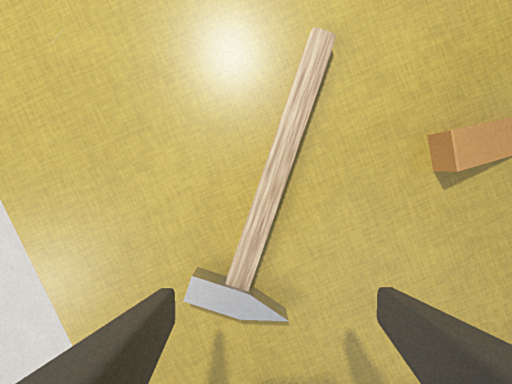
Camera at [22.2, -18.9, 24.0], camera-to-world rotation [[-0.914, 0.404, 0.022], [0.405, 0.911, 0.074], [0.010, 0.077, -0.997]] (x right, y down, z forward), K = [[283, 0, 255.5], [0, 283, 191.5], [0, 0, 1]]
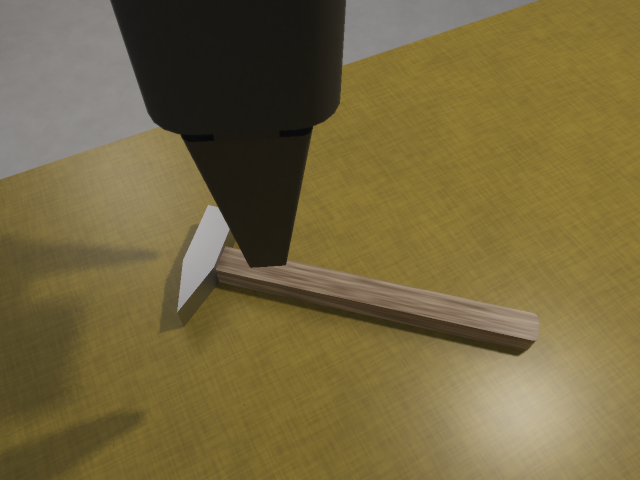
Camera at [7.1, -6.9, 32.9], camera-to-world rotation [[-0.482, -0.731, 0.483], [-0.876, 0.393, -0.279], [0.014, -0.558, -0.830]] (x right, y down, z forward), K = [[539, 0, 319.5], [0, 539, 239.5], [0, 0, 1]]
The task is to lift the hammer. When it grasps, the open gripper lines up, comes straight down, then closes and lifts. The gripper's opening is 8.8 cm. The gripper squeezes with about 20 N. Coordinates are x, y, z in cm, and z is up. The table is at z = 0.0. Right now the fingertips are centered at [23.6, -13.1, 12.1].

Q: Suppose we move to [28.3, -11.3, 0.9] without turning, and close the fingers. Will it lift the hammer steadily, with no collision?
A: Yes.

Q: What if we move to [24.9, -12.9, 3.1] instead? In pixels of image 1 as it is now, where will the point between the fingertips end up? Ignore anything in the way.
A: [252, 257]

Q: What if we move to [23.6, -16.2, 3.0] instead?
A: [249, 210]
